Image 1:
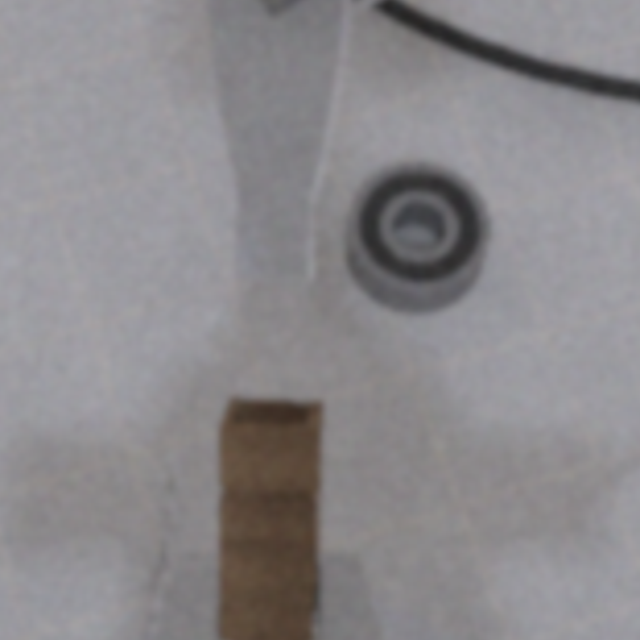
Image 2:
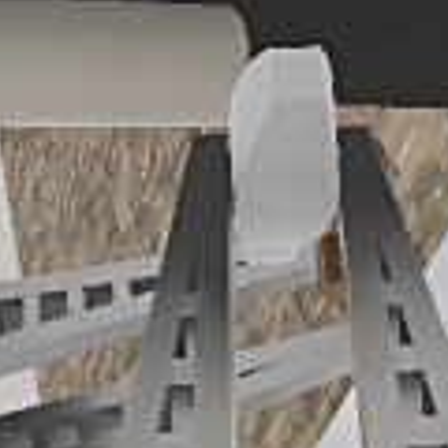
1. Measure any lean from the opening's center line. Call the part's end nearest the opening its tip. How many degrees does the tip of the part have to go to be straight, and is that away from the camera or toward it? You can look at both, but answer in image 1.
21°, away from the camera
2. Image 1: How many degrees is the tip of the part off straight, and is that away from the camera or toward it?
21°, toward the camera
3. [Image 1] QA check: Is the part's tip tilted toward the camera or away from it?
The tip is tilted 21° toward the camera.
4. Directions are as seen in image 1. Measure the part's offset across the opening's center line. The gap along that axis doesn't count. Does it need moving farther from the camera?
Yes.
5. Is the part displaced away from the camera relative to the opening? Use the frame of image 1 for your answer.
No
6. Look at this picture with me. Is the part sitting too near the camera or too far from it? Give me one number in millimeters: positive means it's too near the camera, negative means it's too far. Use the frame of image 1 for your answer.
+6.8 mm
